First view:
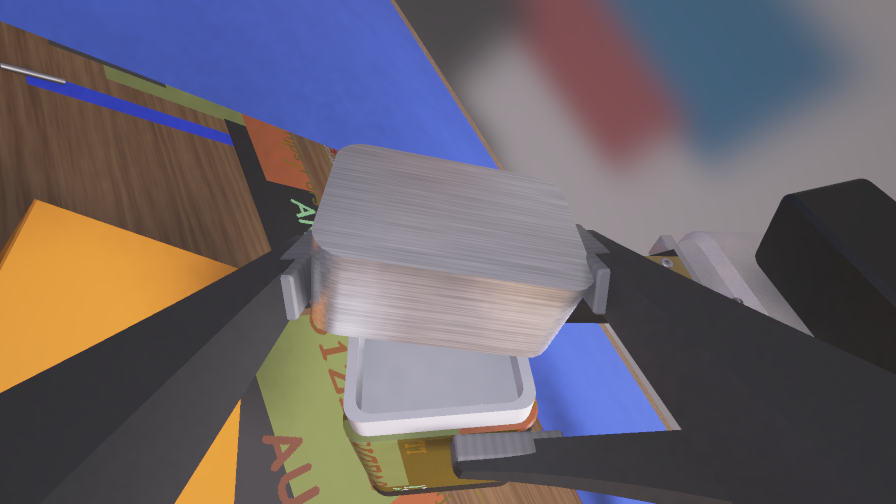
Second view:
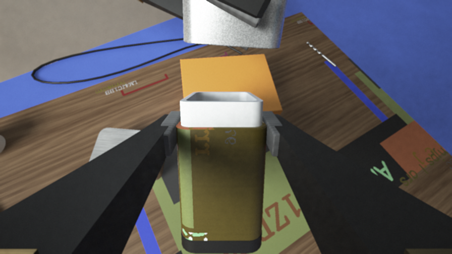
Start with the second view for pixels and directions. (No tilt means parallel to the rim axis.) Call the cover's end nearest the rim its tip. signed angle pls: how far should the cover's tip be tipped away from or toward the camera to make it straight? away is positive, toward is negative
-14°
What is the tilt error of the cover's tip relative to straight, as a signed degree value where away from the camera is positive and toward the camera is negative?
+14°
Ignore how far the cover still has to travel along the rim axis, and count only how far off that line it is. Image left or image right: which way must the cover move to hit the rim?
Image left
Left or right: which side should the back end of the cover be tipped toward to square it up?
Left
